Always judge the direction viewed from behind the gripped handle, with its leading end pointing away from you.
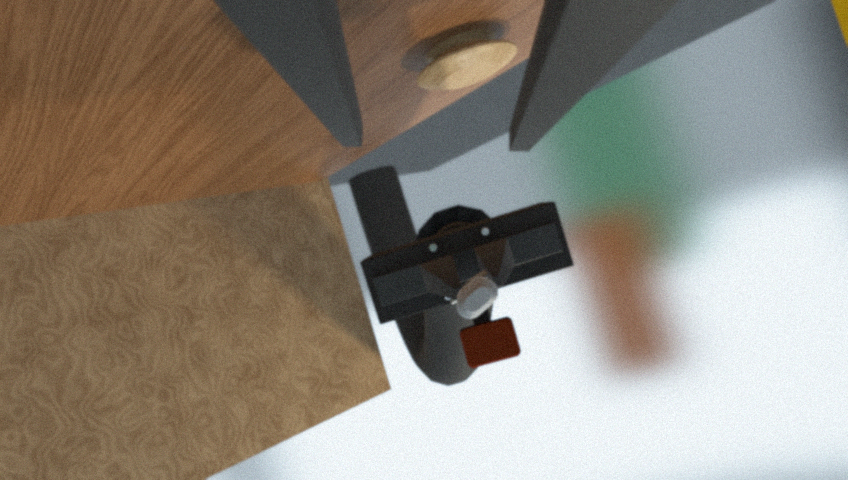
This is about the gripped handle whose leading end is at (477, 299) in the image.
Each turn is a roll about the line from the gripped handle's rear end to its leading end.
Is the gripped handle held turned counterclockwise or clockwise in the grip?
Clockwise
